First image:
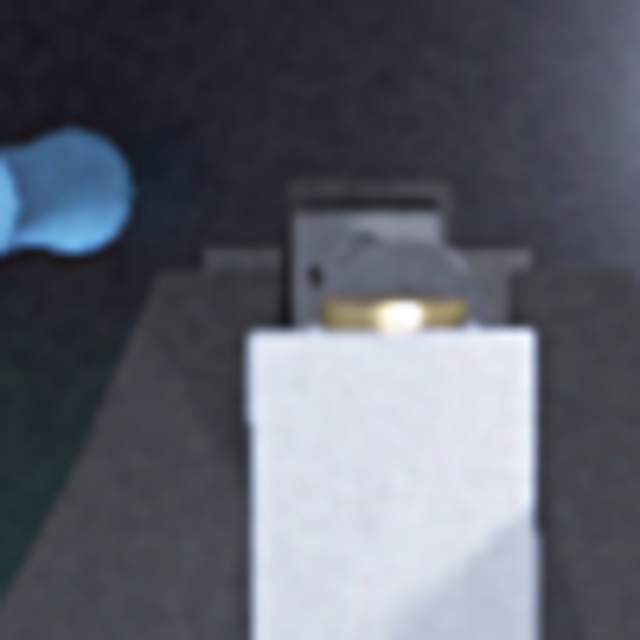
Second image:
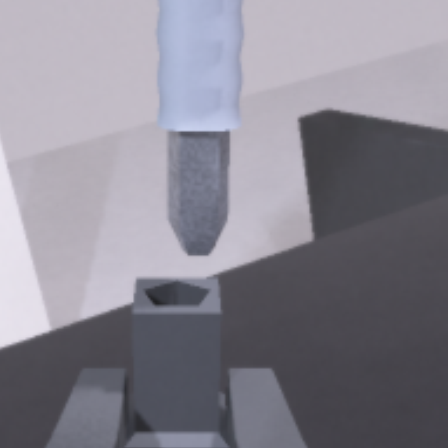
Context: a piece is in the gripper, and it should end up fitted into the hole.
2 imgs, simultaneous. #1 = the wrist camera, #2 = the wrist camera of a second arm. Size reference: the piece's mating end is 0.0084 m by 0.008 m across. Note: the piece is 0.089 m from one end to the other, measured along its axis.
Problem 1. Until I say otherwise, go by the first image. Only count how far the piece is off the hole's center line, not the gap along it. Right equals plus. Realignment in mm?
-3 mm

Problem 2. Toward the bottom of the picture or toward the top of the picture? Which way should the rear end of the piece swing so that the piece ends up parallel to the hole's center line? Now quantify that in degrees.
0°

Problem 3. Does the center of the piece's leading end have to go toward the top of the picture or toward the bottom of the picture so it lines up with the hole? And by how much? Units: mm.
0 mm
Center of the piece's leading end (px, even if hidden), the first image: x=400, y=297
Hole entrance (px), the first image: x=365, y=289
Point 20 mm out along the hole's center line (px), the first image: x=361, y=316
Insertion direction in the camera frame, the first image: [-0.01, -0.06, 1.00]
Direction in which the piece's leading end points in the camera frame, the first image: [-0.02, -0.07, 1.00]
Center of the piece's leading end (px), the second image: x=198, y=251
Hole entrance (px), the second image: x=176, y=294
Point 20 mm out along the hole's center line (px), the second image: x=176, y=157
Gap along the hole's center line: 7 mm
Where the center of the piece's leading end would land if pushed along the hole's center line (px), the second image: x=197, y=294
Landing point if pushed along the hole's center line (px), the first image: x=401, y=289

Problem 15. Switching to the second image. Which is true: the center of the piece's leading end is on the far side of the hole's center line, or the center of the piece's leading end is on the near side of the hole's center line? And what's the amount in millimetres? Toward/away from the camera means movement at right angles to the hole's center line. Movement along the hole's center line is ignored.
0 mm
